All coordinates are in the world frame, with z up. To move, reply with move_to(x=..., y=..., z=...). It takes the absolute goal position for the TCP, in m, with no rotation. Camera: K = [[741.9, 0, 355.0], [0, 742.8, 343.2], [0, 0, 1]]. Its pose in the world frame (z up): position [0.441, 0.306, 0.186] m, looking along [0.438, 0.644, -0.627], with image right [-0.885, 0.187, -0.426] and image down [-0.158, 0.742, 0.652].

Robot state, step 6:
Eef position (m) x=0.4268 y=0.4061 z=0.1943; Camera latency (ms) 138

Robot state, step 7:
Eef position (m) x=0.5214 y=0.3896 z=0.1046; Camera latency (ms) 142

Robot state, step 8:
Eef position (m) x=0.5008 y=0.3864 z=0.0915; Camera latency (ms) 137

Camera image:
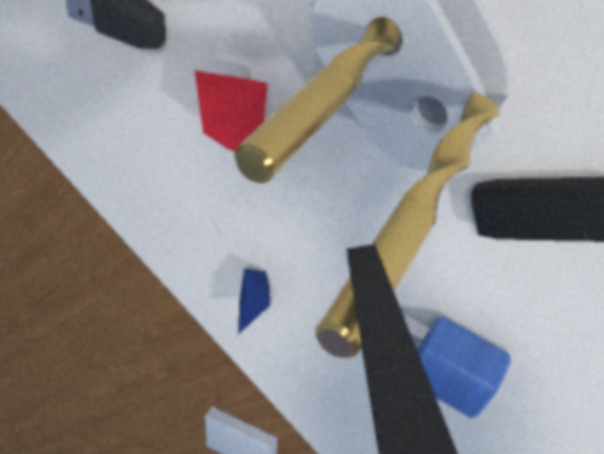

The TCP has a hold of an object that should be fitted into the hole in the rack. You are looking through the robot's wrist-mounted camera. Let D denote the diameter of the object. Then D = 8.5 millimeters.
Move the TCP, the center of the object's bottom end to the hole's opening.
move_to(x=0.5164, y=0.3903, z=0.0895)
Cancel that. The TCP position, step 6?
x=0.4268 y=0.4061 z=0.1943
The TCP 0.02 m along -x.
move_to(x=0.4808, y=0.3864, z=0.0915)
